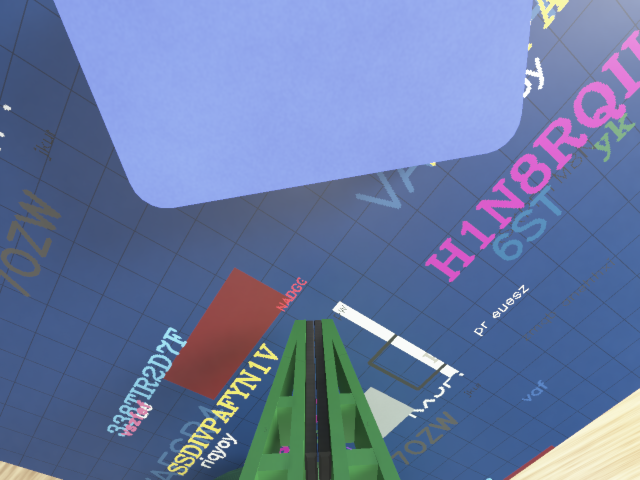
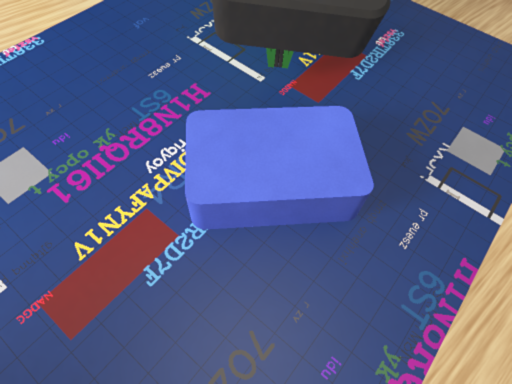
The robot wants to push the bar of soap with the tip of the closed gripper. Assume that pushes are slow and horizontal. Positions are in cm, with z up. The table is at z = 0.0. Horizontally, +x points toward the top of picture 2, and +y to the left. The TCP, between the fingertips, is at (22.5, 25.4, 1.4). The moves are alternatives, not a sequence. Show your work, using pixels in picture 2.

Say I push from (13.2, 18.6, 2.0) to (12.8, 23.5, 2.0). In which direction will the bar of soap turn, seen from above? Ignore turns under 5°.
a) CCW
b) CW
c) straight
Center of mass: (273, 165)
Path: (429, 189) to (325, 195)
Looking along the push, its line passes 2.3 cm left of the center of mass.
Pushing on the left turns it clockwise.
Answer: b

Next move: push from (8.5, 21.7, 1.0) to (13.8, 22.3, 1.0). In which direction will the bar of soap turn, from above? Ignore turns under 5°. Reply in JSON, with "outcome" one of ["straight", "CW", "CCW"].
Center of mass: (273, 165)
Path: (374, 295) to (343, 188)
Looking along the push, its line passes 3.3 cm right of the center of mass.
Pushing on the right turns it counterclockwise.
Answer: {"outcome": "CCW"}
